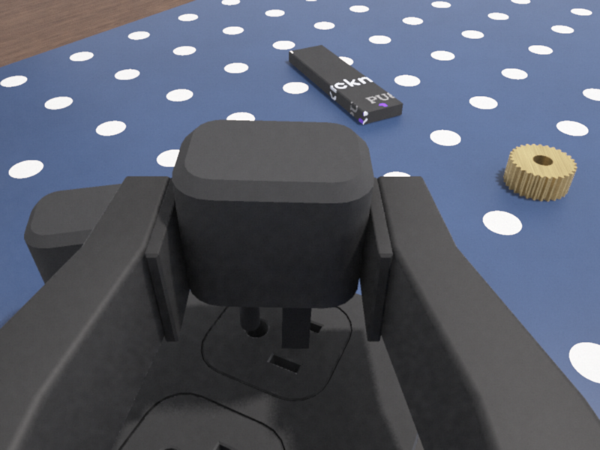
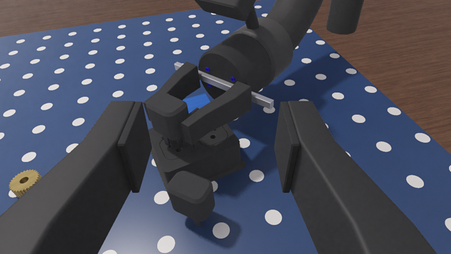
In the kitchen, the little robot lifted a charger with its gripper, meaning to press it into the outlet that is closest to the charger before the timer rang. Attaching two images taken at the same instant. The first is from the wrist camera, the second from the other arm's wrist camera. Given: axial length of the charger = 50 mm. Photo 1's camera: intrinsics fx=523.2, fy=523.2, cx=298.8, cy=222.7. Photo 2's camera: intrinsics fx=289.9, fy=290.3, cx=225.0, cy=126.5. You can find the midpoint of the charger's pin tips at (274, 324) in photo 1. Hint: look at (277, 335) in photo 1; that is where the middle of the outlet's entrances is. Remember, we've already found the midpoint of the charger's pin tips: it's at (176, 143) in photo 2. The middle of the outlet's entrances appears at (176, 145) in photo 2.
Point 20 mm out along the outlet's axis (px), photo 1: (274, 279)
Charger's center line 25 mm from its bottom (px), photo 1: (274, 250)
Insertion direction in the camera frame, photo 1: [0.01, 0.77, 0.64]
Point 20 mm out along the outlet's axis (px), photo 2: (173, 131)
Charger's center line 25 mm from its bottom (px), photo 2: (171, 124)
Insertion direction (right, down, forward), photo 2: [0.05, 0.74, 0.68]
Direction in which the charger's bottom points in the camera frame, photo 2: [0.07, 0.76, 0.65]
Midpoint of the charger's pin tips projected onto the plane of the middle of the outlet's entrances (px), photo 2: (176, 146)
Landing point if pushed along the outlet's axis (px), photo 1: (274, 334)
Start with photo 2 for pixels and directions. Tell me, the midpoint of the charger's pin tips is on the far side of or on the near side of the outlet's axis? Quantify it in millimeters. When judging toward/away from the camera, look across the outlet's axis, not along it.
1 mm to the near side
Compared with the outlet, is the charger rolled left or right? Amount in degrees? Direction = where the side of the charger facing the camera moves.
25° right
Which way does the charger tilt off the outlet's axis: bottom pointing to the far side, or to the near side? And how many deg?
2° to the near side
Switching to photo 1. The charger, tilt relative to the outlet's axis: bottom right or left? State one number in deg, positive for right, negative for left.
-2
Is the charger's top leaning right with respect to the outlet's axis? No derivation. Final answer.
Yes
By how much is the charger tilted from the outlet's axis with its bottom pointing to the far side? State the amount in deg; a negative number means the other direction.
1
